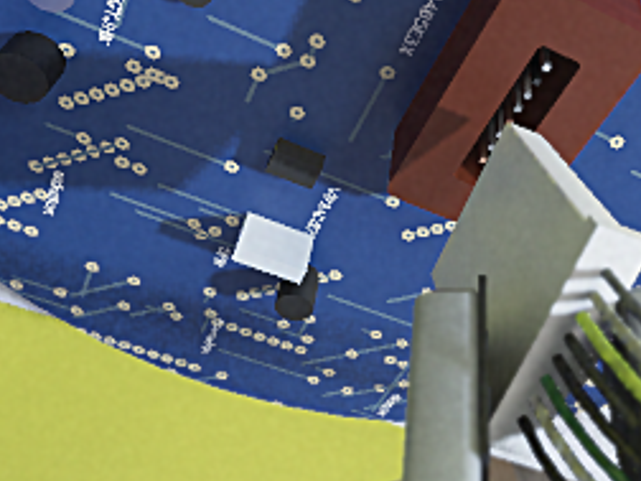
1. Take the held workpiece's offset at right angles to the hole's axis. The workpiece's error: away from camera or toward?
Away from the camera.
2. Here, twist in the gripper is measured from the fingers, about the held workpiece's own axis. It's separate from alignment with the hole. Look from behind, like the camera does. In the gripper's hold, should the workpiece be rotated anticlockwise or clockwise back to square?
It should be rotated anticlockwise by 26 degrees.
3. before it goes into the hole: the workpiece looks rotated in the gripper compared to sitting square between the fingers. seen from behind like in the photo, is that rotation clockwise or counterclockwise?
clockwise
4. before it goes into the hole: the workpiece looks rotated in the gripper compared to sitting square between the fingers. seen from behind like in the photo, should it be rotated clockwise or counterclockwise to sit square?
counterclockwise
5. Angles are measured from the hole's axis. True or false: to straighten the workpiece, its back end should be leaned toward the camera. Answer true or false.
false
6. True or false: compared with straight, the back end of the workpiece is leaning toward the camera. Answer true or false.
true
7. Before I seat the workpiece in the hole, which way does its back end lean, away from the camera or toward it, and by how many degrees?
Toward the camera, by 14 degrees.
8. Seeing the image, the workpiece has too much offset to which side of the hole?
The left
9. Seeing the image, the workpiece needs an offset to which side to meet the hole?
The right
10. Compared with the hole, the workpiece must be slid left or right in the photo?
Right
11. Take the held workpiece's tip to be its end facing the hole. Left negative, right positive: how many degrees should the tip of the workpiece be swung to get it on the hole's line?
13°
